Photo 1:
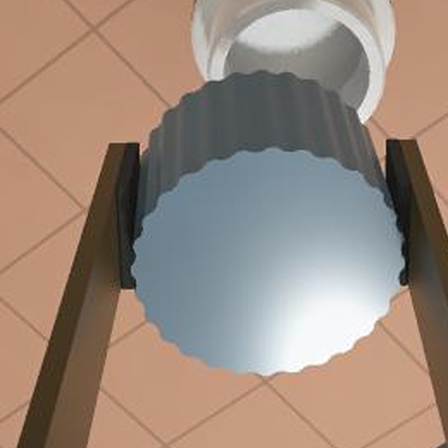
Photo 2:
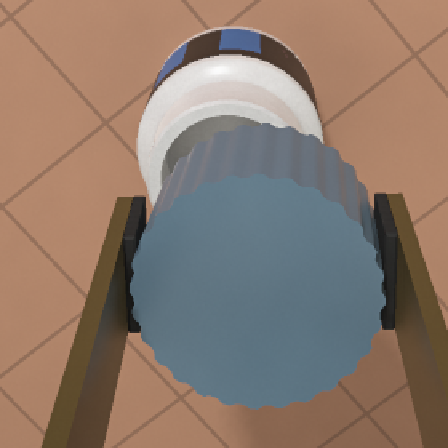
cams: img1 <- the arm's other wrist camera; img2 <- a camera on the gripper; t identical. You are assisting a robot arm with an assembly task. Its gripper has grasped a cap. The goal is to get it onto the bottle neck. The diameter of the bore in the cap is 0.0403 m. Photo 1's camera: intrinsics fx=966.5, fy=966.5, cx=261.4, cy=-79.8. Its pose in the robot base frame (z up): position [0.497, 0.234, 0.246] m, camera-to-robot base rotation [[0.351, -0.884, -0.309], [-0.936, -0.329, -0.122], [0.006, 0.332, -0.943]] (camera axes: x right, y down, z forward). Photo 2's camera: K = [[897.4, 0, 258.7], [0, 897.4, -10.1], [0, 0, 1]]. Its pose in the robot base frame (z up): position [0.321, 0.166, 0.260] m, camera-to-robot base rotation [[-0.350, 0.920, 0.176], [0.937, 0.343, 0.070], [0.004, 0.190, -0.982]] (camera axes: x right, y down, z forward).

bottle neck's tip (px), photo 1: (296, 76)
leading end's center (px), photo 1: (259, 176)
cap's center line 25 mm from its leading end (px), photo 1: (269, 264)
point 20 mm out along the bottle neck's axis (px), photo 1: (300, 124)
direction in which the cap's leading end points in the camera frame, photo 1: [-0.07, -0.33, 0.94]
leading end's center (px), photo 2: (264, 228)
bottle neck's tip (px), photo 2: (227, 179)
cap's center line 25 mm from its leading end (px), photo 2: (256, 292)
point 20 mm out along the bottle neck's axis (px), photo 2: (225, 215)
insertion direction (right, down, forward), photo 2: [0.00, -0.19, 0.98]
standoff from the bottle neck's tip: 33.0 mm
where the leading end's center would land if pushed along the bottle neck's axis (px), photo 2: (262, 166)
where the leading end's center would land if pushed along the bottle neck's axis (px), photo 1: (258, 89)
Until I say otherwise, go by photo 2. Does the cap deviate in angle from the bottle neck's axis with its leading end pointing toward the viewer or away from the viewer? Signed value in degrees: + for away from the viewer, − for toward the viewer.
0
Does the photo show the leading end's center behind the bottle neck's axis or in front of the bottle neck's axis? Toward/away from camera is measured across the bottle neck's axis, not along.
in front
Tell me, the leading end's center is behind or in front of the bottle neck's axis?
in front
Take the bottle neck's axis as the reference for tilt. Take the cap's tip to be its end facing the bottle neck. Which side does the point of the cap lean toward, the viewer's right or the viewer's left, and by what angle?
The viewer's right, 4°
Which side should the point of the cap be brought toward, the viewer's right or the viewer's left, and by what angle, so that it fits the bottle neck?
The viewer's left, 4°
